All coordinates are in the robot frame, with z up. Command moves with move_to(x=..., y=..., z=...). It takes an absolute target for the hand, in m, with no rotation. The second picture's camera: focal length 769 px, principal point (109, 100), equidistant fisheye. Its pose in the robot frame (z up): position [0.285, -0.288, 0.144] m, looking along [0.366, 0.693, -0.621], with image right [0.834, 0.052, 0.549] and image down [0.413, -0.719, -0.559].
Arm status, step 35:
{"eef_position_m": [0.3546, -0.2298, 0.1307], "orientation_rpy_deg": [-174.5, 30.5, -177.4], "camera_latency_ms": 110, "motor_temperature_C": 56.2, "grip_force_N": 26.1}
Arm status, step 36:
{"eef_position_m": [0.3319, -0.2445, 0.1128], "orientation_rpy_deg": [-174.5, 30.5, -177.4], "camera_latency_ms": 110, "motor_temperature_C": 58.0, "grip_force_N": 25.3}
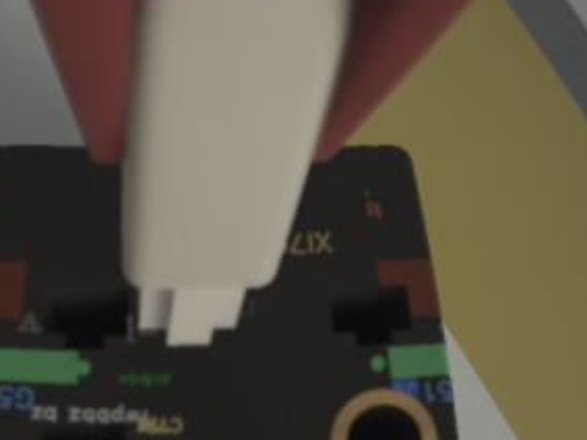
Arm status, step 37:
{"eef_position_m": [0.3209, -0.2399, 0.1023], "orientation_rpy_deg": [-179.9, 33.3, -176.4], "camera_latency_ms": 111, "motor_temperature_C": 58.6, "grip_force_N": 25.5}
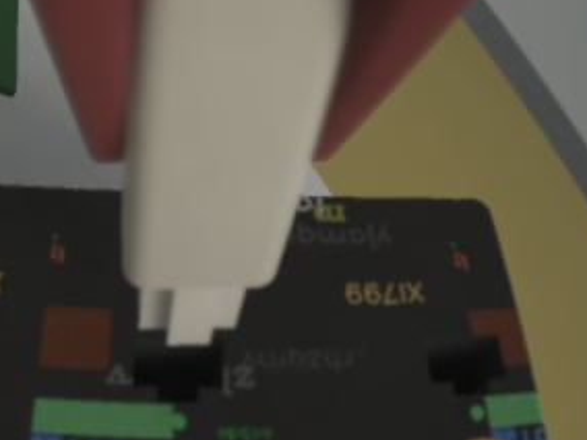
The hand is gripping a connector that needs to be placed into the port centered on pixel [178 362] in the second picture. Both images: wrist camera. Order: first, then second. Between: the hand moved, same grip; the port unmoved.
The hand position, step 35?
[0.3546, -0.2298, 0.1307]
